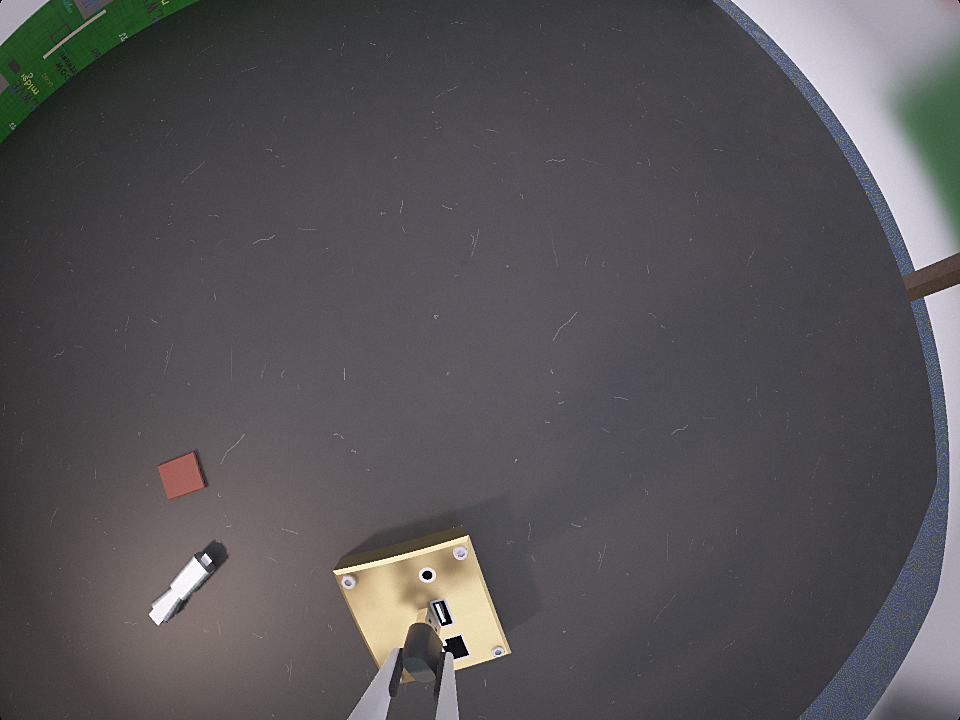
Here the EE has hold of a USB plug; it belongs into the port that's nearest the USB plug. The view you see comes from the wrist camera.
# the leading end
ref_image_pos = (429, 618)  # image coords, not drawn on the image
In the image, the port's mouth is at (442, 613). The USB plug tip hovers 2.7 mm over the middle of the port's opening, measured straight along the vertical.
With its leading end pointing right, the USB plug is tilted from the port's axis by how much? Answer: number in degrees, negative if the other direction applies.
10

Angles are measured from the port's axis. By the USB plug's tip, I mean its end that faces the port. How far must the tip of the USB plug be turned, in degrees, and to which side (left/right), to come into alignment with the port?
10 degrees, left

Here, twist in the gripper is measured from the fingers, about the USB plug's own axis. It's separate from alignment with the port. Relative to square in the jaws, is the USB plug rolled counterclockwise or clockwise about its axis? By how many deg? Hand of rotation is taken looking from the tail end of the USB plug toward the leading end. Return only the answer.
25° counterclockwise

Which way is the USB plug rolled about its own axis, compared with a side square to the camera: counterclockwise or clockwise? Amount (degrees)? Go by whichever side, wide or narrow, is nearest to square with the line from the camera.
36° counterclockwise

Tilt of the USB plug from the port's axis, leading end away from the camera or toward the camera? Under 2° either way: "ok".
toward

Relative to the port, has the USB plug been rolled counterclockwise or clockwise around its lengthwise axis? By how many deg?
8° counterclockwise

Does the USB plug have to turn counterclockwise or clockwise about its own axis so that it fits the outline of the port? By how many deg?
8° clockwise

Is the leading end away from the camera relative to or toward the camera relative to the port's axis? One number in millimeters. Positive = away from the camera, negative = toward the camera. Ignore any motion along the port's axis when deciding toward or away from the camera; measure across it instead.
0.6

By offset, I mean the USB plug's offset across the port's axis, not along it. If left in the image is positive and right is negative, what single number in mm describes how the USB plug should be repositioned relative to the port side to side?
-5.6 mm

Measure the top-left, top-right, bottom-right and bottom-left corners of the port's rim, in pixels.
(432, 603), (443, 600), (453, 623), (441, 626)

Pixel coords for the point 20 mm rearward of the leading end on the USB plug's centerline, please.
(423, 649)

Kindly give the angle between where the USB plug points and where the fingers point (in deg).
0

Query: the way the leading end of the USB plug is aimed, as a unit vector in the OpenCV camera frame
[0.01, 0.00, 1.00]

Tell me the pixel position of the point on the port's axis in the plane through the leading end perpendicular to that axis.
(443, 616)

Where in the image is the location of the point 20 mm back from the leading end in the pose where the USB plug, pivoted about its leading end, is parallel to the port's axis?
(431, 642)

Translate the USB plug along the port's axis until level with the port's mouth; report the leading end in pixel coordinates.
(429, 615)
